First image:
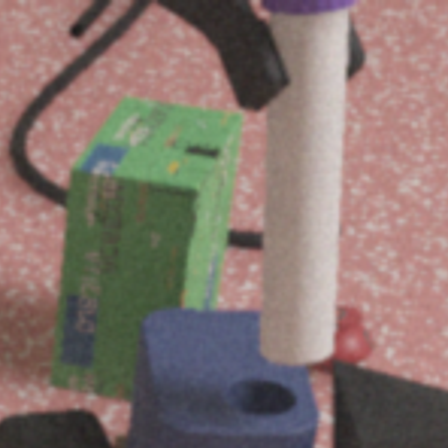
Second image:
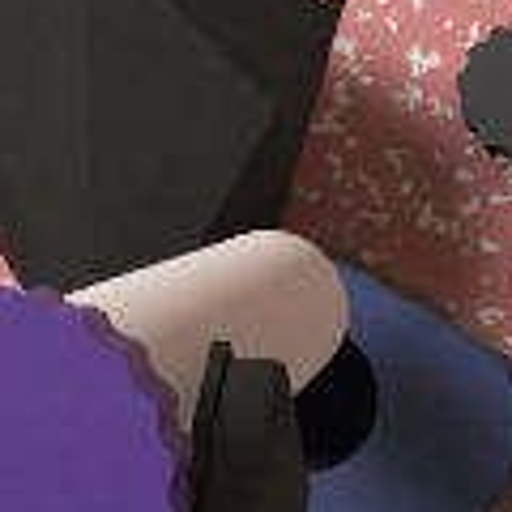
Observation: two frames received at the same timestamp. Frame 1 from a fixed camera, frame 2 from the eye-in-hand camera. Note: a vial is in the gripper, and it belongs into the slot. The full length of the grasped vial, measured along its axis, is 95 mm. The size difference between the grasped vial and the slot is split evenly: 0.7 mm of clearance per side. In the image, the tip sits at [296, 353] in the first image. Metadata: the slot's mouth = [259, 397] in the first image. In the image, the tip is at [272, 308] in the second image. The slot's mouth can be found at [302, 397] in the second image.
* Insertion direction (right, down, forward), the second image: [0.00, 0.17, 0.98]
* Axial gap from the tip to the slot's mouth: 18.6 mm
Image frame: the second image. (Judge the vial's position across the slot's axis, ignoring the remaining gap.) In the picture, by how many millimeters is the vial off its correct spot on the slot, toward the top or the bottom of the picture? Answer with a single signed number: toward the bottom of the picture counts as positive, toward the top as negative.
-10.8 mm
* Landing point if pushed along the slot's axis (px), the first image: [285, 414]
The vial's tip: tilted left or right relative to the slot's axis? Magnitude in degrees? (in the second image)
Left, 1°
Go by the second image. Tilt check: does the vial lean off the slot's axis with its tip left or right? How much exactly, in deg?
Left, 1°
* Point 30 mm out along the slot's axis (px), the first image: [275, 297]
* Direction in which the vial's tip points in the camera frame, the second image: [-0.02, 0.01, 1.00]
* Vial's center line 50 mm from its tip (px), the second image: [170, 370]
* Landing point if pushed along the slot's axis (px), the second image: [300, 314]
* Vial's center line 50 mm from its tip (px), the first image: [303, 166]
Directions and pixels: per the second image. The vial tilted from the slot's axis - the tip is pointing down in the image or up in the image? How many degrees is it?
Up, 9°
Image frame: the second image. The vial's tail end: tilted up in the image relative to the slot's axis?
No
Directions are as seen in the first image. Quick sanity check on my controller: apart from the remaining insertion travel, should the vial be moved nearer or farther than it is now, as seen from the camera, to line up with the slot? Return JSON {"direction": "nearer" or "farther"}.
{"direction": "farther"}
